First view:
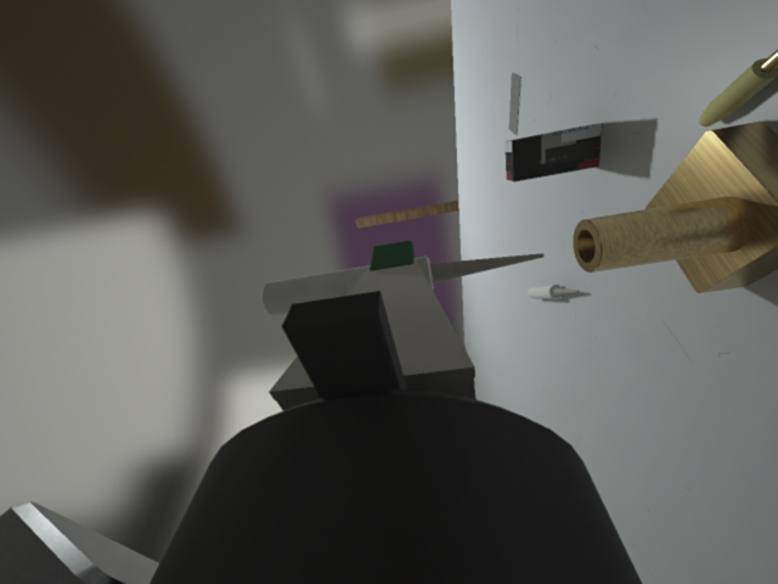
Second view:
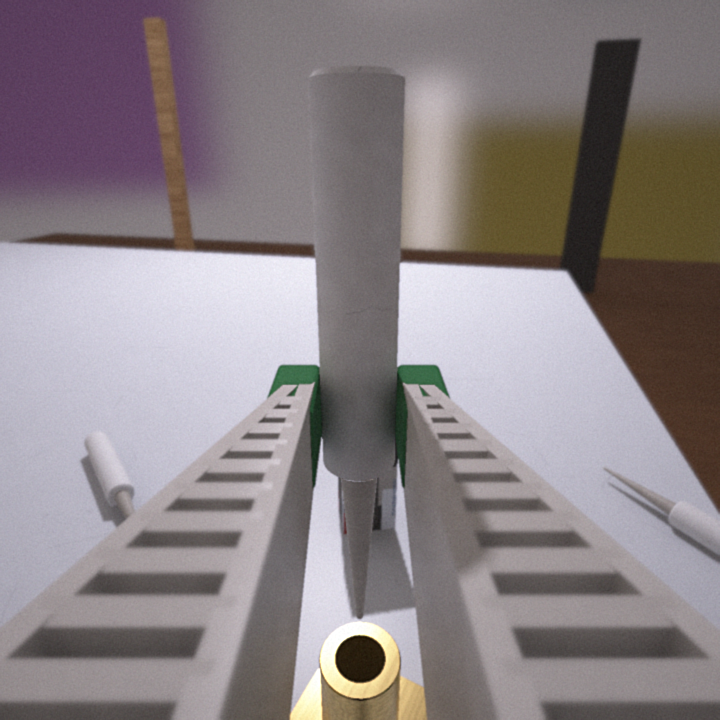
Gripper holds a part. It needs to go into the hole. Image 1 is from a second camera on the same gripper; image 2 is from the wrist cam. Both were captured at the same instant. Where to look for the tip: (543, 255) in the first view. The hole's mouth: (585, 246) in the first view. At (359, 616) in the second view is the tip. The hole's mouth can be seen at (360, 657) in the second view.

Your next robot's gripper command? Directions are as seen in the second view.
It's lined up and straight, so guide it straight in.
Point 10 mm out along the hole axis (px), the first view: (562, 250)
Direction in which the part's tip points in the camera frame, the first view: [0.98, -0.16, -0.10]
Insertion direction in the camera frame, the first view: [0.98, -0.15, -0.10]
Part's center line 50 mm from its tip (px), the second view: (358, 460)
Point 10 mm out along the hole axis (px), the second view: (360, 633)
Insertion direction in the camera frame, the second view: [0.00, 0.92, 0.39]
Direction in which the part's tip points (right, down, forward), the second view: [0.01, 0.92, 0.39]
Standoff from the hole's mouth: 19 mm
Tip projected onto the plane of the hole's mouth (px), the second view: (359, 663)
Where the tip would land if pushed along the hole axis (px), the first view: (587, 248)
